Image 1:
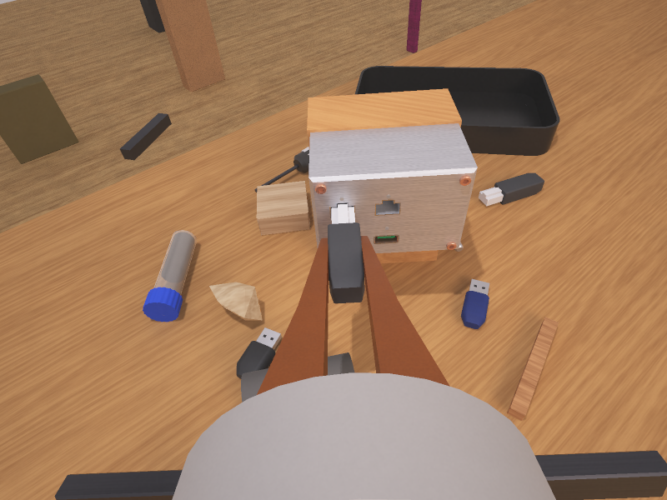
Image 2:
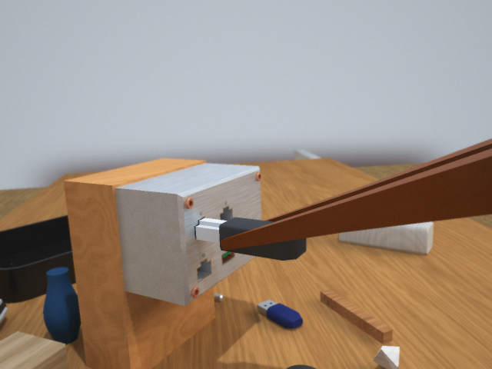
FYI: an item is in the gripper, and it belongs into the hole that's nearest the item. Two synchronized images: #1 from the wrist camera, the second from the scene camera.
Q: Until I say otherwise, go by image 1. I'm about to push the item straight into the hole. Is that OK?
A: Yes. It's lined up and straight, so slide it straight in.
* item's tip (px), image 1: (342, 212)
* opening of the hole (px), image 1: (342, 211)
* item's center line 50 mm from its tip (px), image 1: (347, 288)
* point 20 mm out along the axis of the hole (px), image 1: (344, 239)
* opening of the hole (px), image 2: (201, 229)
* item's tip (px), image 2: (202, 229)
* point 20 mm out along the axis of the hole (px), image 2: (235, 234)
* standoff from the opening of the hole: 0.2 mm
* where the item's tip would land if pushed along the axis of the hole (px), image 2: (202, 229)
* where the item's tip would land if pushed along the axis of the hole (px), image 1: (342, 211)
